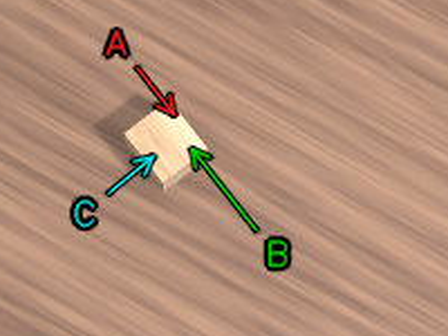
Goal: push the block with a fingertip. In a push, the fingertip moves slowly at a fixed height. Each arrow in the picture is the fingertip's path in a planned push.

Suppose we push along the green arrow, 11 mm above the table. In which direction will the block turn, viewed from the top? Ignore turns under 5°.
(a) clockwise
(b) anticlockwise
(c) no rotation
b

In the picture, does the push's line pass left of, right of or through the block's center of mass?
Right of it

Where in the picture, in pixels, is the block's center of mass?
(166, 146)

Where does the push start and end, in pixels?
From (256, 230) to (191, 149)
